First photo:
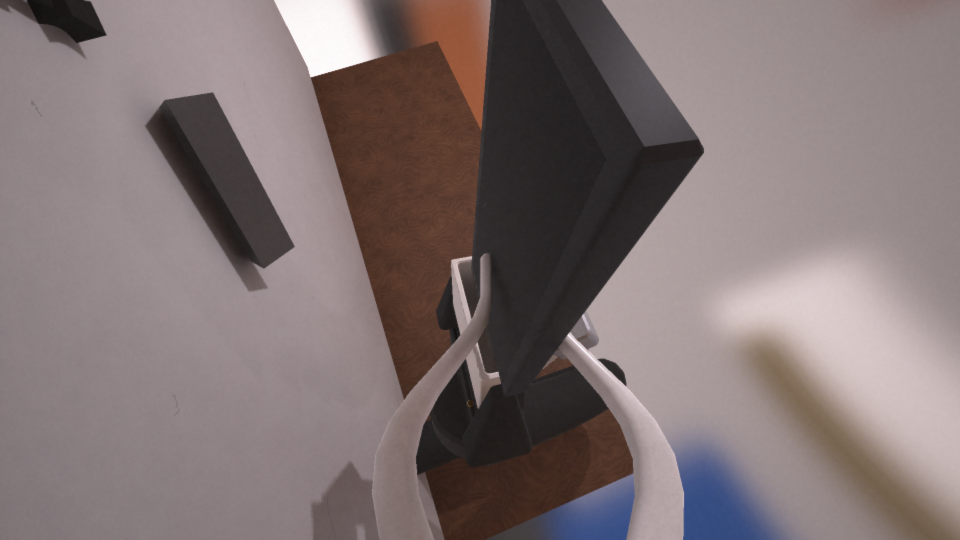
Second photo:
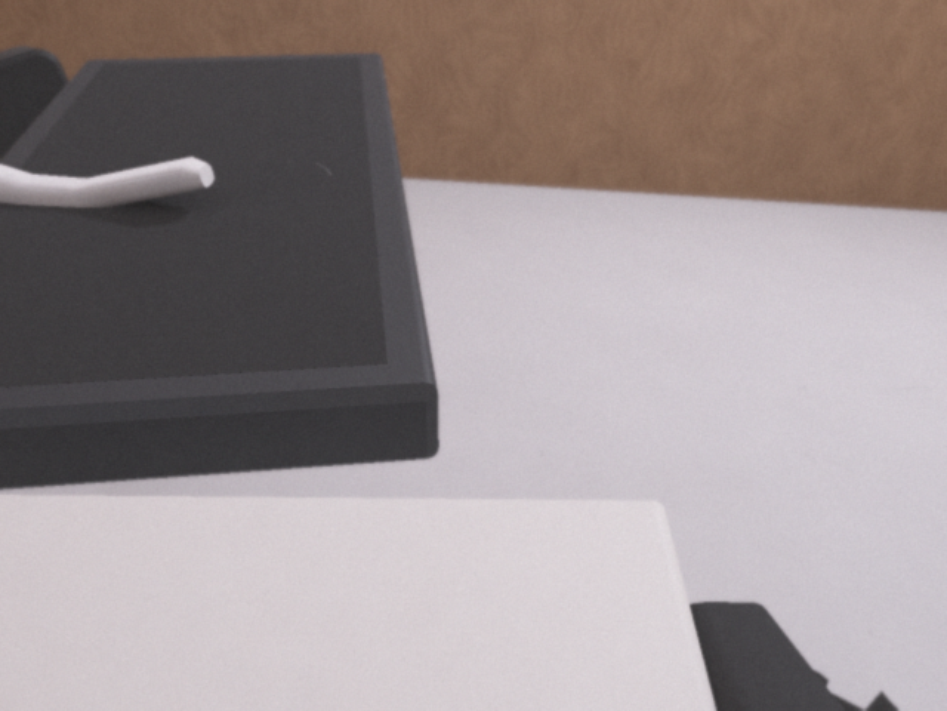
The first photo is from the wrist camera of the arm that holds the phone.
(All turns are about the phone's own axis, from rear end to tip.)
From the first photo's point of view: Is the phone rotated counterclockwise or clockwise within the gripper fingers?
counterclockwise
